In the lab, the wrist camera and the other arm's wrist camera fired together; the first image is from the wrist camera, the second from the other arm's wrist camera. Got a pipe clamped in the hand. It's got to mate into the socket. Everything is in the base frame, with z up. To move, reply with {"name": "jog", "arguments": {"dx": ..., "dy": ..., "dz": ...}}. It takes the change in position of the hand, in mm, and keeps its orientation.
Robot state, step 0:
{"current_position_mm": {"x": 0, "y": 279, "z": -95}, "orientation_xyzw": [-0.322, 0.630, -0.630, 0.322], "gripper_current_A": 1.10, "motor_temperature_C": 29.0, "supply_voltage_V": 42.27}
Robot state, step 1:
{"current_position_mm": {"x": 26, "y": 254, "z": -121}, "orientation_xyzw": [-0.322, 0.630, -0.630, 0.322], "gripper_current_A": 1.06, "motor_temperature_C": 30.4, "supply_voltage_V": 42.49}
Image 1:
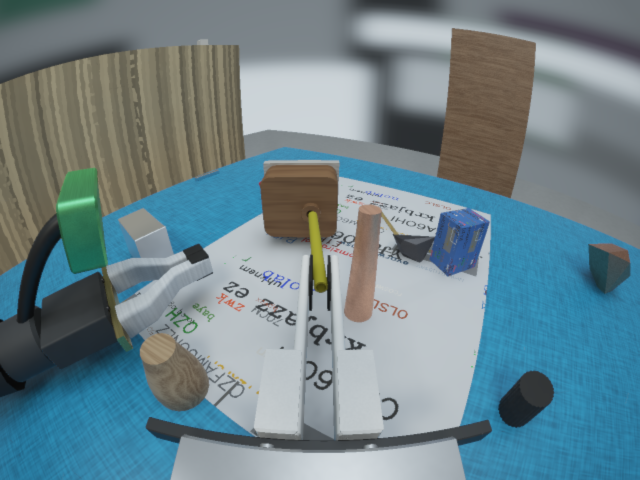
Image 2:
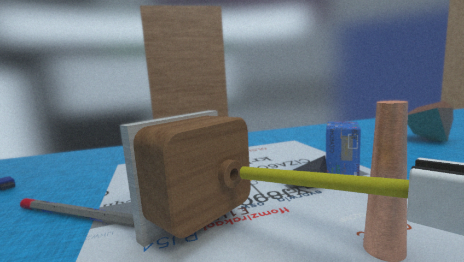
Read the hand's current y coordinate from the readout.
254 mm
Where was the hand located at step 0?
{"x": 0, "y": 279, "z": -95}
